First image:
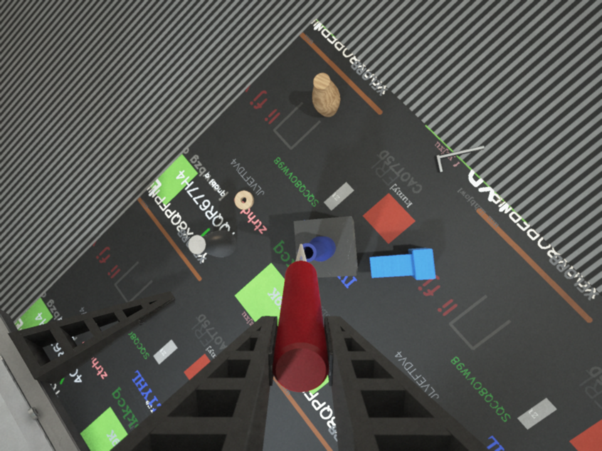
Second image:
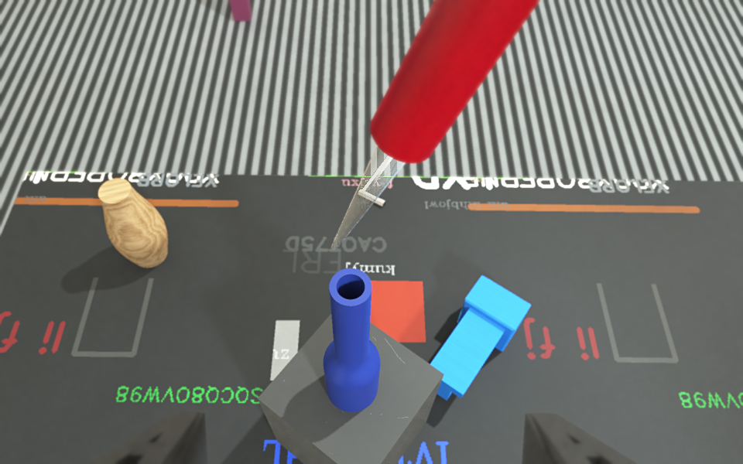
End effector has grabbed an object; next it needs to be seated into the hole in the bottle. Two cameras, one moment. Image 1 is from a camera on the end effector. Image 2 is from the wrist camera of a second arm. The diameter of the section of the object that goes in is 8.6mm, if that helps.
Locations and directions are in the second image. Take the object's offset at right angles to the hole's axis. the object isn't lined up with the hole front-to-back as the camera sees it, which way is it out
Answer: back, away from the camera
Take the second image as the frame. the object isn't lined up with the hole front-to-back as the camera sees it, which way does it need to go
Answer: forward, toward the camera
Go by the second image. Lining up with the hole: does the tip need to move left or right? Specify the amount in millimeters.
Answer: Right, 4.6 mm
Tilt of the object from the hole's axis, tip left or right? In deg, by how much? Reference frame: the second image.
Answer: Left, 19°
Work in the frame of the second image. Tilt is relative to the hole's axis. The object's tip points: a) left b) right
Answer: a
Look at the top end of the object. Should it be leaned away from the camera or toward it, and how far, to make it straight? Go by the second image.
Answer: Away from the camera, 2 degrees
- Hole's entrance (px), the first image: (307, 252)
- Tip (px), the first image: (301, 245)
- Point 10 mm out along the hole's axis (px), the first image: (304, 253)
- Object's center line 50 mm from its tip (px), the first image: (301, 273)
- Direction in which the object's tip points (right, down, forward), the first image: [0.00, -0.22, 0.98]
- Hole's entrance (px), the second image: (350, 286)
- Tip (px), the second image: (334, 247)
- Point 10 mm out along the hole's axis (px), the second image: (350, 271)
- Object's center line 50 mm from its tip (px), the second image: (399, 141)
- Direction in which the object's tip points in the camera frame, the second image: [-0.33, 0.49, 0.80]
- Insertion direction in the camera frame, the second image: [-0.01, 0.54, 0.84]
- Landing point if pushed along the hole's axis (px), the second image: (335, 277)
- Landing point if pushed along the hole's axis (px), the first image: (306, 244)
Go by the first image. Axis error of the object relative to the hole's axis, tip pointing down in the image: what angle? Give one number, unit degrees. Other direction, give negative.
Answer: -15
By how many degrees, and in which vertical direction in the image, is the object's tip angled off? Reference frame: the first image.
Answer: 15° up
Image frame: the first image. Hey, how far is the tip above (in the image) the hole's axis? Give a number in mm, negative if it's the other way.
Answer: 5.8
